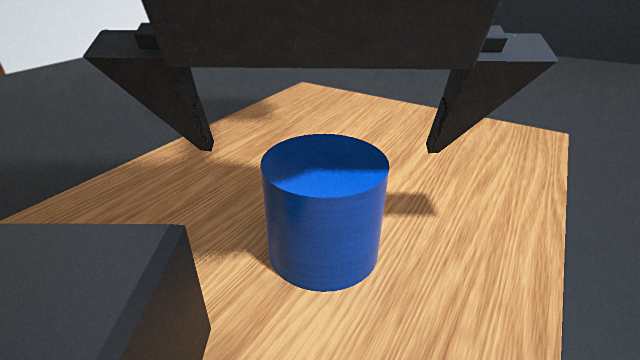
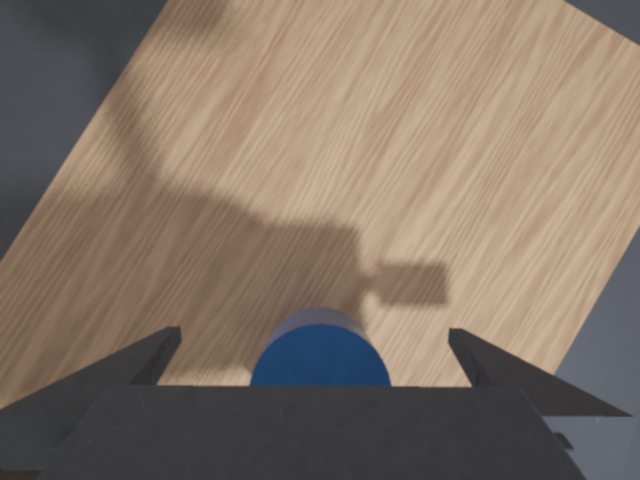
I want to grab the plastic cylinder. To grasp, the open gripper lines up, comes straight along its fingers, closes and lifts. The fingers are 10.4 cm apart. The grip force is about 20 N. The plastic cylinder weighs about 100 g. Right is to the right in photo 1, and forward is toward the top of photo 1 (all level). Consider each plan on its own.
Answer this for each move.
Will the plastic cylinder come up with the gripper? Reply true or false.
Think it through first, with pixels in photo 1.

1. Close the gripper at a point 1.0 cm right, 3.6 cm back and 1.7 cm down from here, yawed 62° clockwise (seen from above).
Open fingertips: (292, 167) and (425, 314)
Their height above the table: 2.8 cm
Way in: clear.
The fingers overlap it by 2.5 cm from their tips.
Width at the pads: 5.3 cm
Once gripped, the pads press on it head-on.
Weight: about 100 g
Center of mass: (324, 208)
The pads can hold that.
Answer: true

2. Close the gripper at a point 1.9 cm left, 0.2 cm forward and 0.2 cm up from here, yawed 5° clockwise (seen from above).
Open fingertips: (179, 137) and (389, 147)
Their height above the table: 4.7 cm
Way in: clear.
The fingers overlap it by 0.5 cm from their tips.
They only catch its edge, so the first finger pushes it aside.
Answer: false

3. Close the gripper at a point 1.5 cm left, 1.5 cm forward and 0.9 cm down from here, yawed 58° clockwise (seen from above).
Open fingertips: (253, 116) and (348, 197)
Their height above the table: 3.7 cm
Way in: a finger hits the plastic cylinder at (334, 176).
Answer: false

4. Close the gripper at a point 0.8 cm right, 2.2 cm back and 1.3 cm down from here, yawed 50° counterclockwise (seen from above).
Open fingertips: (248, 257) and (394, 153)
Their height above the table: 3.2 cm
Way in: clear.
The fingers overlap it by 2.0 cm from their tips.
Width at the pads: 5.4 cm
Once gripped, the pads press on it about 5° from head-on.
Weight: about 100 g
Center of mass: (324, 208)
The pads can hold that.
Answer: true

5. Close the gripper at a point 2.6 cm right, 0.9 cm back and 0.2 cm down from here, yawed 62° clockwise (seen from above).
Open fingertips: (322, 121) and (459, 223)
Their height above the table: 4.3 cm
Way in: clear.
The fingers overlap it by 0.9 cm from their tips.
They meet a corner or a slope.
That's too steep for friction to hold.
Answer: false

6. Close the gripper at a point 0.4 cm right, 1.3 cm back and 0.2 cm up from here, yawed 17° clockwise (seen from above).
Open fingertips: (226, 141) and (448, 175)
Their height above the table: 4.7 cm
Way in: clear.
The fingers overlap it by 0.5 cm from their tips.
Width at the pads: 5.2 cm
Once gripped, the pads press on it about 10° from head-on.
Weight: about 100 g
Center of mass: (324, 208)
The pads can hold that.
Answer: true
